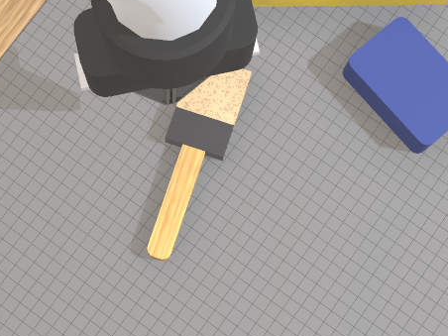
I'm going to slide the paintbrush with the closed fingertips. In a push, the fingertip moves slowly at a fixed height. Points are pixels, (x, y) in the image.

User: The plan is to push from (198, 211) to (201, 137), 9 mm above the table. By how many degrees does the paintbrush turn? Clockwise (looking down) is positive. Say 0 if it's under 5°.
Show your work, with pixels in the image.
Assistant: In the image, it goes mostly up.
The center of mass is at (196, 142).
The push's line passes through the center of mass.
Pushing up, through the center of mass, slides it with almost no turn.
Answer: 0
